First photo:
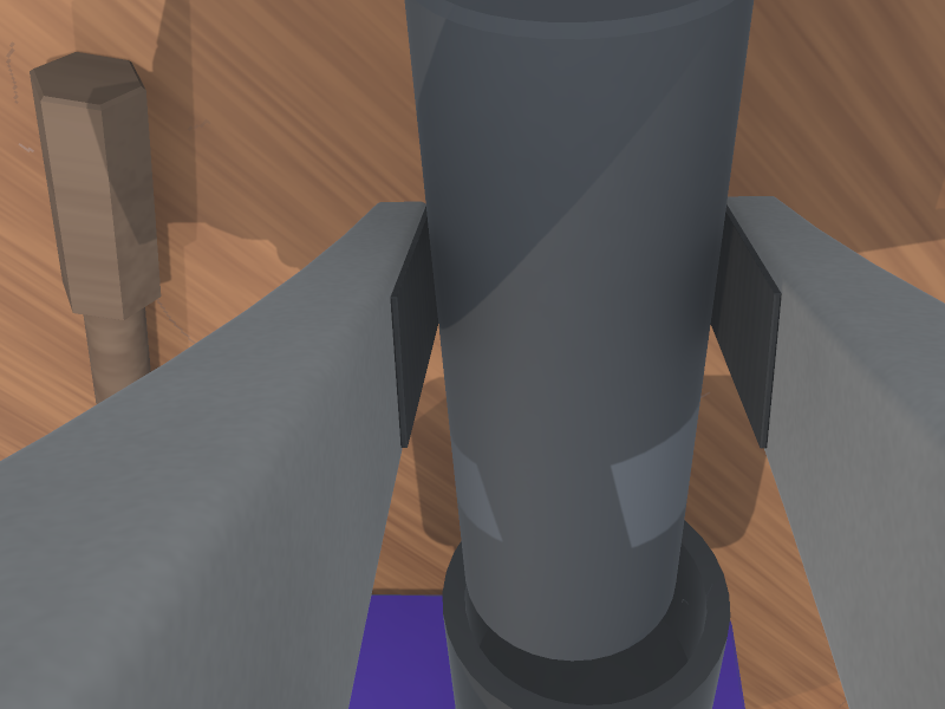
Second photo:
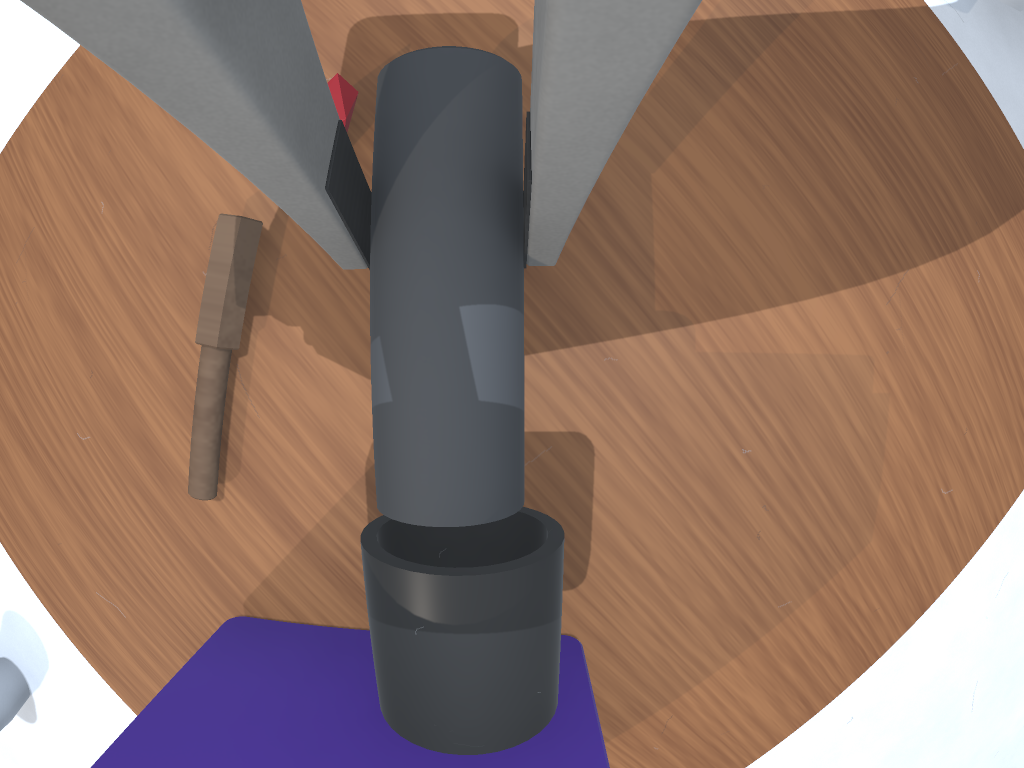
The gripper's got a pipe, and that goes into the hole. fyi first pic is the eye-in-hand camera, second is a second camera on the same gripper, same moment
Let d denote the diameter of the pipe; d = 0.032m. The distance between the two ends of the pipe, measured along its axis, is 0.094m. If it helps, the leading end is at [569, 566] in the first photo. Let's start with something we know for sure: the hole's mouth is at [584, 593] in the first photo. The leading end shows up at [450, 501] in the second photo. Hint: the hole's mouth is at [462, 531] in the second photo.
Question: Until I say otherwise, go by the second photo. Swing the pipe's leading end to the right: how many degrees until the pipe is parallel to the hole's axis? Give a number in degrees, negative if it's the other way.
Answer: 0
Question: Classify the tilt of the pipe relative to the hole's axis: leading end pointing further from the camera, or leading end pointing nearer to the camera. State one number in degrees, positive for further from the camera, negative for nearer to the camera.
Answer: 0
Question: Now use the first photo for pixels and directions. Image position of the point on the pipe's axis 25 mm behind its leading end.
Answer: [570, 457]
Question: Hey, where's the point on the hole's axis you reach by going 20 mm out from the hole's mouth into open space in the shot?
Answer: [587, 513]
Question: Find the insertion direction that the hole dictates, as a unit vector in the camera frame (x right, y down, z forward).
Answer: [0.05, 0.73, 0.68]
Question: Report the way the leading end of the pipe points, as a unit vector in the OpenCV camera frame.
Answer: [0.06, 0.74, 0.67]
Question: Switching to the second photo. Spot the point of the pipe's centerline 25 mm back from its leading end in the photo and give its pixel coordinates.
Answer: [447, 386]
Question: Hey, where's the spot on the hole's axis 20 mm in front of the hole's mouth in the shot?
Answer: [460, 443]
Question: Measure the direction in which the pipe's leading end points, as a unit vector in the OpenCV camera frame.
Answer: [0.00, 1.00, 0.09]
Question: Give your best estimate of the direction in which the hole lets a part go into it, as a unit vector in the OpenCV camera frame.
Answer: [0.00, 1.00, 0.10]
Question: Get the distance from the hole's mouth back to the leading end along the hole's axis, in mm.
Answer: 7.1
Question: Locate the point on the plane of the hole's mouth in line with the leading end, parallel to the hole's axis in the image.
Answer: [451, 531]
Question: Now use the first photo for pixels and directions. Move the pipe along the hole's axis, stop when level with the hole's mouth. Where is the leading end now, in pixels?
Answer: [569, 593]
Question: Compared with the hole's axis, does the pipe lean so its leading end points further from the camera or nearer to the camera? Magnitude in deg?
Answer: 0 degrees
